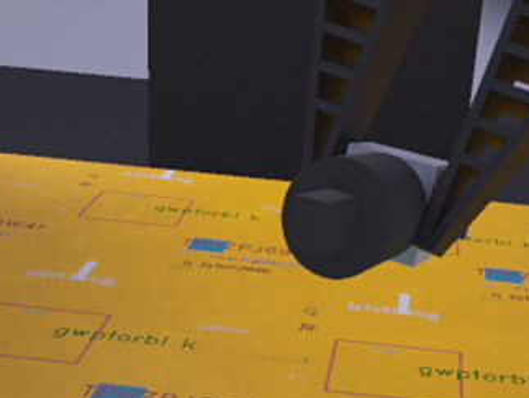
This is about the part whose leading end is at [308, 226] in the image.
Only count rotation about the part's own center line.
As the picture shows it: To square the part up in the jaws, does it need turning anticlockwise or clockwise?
Clockwise
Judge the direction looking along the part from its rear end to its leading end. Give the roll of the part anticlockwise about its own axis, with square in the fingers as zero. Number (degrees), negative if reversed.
-6
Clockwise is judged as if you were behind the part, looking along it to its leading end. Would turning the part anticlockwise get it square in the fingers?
Yes
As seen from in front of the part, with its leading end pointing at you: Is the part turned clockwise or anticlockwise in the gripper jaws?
Anticlockwise
